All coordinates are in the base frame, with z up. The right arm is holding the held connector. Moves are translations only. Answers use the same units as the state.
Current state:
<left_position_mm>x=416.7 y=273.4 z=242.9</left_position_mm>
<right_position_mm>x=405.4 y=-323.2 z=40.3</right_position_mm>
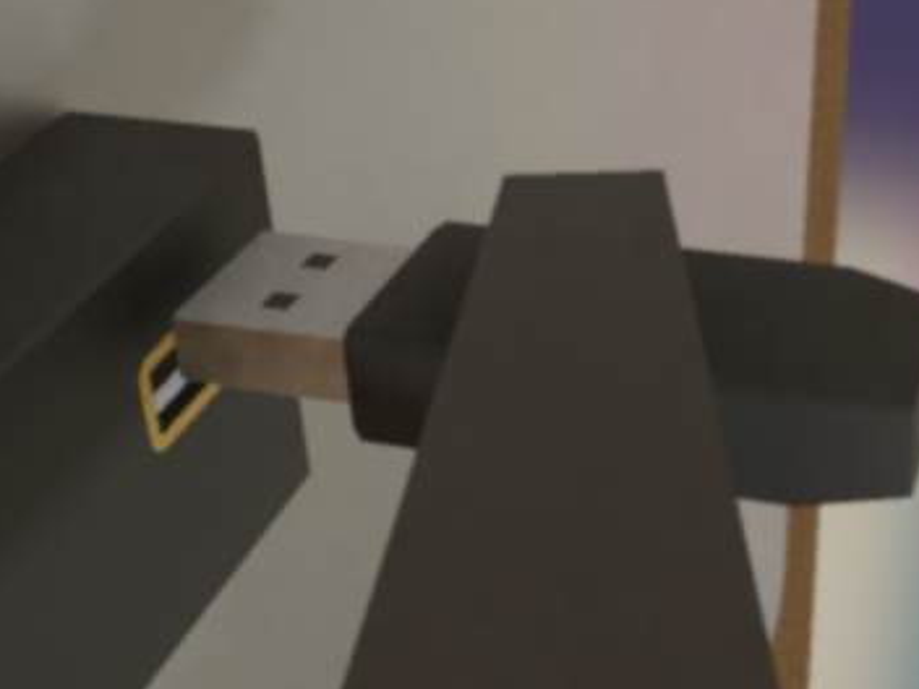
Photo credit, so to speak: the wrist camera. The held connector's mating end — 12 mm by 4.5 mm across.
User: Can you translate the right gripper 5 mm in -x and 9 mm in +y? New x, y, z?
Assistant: x=400.4 y=-314.2 z=40.3

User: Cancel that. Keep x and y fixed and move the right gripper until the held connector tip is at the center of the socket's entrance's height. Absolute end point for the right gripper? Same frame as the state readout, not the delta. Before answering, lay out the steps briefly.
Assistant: Now at x=405.4 y=-323.2 z=40.3
Move by x=0.0 y=0.0 z=-2.3
x: 405.4 + 0.0 = 405.4
y: -323.2 + 0.0 = -323.2
z: 40.3 - 2.3 = 38.0
Answer: x=405.4 y=-323.2 z=38.0
